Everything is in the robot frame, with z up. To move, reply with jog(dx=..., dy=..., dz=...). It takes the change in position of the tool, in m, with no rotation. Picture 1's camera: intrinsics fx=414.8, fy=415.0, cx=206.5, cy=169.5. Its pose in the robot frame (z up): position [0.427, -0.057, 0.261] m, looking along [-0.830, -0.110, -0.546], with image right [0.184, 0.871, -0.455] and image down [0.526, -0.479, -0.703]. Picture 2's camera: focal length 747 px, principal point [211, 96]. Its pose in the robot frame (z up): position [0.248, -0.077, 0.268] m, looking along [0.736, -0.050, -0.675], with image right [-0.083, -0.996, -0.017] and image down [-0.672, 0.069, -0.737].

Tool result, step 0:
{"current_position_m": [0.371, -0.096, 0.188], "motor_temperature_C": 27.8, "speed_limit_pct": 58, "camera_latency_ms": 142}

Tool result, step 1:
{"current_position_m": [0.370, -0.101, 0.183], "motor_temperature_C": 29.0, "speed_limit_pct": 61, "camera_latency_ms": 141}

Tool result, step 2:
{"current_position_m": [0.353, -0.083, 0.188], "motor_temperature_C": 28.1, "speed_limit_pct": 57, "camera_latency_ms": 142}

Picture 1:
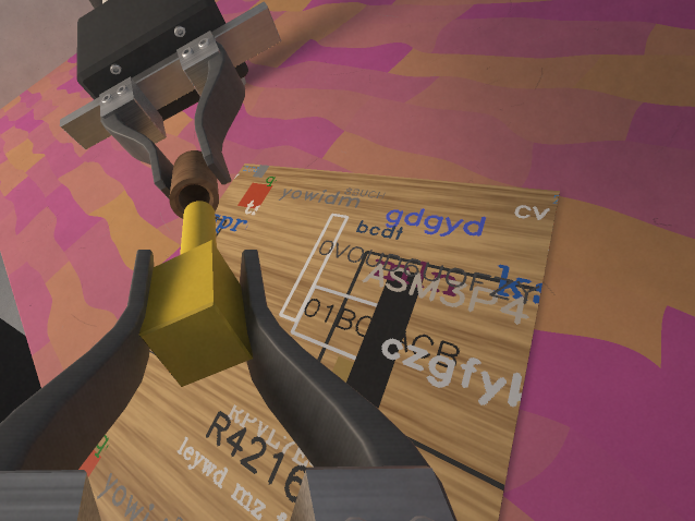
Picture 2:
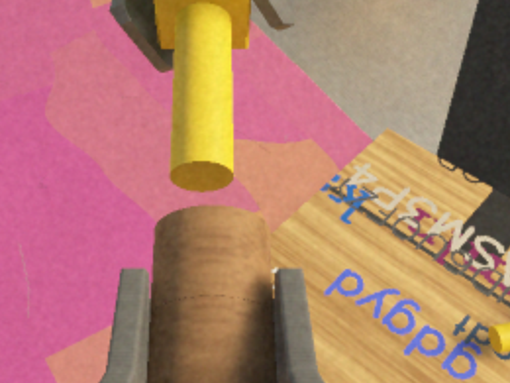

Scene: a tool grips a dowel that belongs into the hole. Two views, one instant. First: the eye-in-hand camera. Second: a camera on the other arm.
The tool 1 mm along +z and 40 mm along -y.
jog(dx=0.000, dy=-0.040, dz=0.001)
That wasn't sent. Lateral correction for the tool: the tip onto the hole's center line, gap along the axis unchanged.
jog(dx=0.000, dy=-0.002, dz=0.001)
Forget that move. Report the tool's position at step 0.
[0.371, -0.096, 0.188]
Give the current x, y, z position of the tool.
[0.353, -0.083, 0.188]
